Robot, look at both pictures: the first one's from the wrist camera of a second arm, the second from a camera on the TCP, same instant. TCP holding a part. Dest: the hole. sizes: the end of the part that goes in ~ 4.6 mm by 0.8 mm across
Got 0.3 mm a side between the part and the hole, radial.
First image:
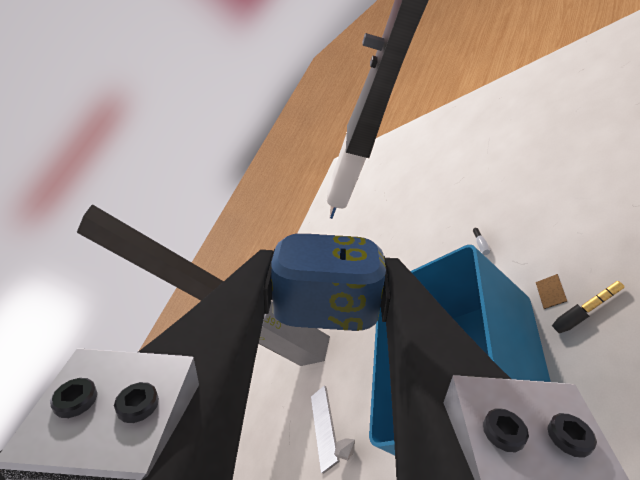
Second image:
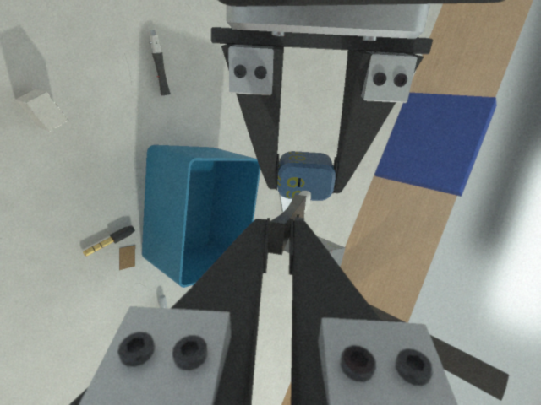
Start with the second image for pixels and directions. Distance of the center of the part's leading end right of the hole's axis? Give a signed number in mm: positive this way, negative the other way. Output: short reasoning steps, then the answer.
Tip at (306, 196), hole at (299, 182)
Gap along the axis ≈ 10.4 mm
Pushed straight in, it lands at (306, 186)
Its miss has a component of 6.6 px right
Scale that way ≈ 2.05 px/mm
Offset = 6.6 / 2.05 = 3.2 mm
So: +3.2
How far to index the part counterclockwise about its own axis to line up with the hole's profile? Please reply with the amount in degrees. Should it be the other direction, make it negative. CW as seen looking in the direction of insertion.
-1
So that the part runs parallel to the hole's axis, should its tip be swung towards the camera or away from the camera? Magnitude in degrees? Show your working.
Tip at (306, 196)
50 mm back along its center line: (283, 227)
If it were straight, that would be at (312, 270)
The difference has a component of 38.1 px towards the camera
At about 2.39 px/mm, that's 38.1 / 2.39 = 15.9 mm
Its tail end leans asin(15.9 / 50) = 19° that way, so its tip points away from the camera
So: Towards, 19°
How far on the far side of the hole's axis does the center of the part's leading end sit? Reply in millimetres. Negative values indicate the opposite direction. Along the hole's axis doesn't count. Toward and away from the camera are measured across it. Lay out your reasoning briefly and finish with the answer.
The second image: tip at (306, 196), hole at (299, 182)
The first image: tip at (331, 212), hole at (343, 253)
Let g be the gap along the axis, d the offset away from the second image's camera, and s the offset to the right in the second image
s ≈ 3.2 mm
In the second image it looks 6.7 mm out along the axis: 0.46 g + 0.89 d - 0.02 s = 6.7
In the first image it looks 9.6 mm out along the axis: 0.84 g + 0.53 d - 0.1 s = 9.6
Solving: g = 10.4 mm, d = 2.2 mm
So: +2.2
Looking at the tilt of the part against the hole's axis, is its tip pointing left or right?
Right
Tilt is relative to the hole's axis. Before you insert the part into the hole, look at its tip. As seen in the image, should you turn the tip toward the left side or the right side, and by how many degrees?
The left side, 10 degrees
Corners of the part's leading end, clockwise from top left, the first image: (330, 205), (333, 206), (332, 219), (329, 218)
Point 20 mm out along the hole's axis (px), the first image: (349, 178)
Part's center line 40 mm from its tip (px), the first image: (394, 43)
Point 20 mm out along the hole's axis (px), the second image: (300, 203)
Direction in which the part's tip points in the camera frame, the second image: [0.25, -0.21, 0.94]
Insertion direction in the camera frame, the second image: [0.05, -0.51, 0.86]
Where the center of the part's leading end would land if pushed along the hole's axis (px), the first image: (329, 249)
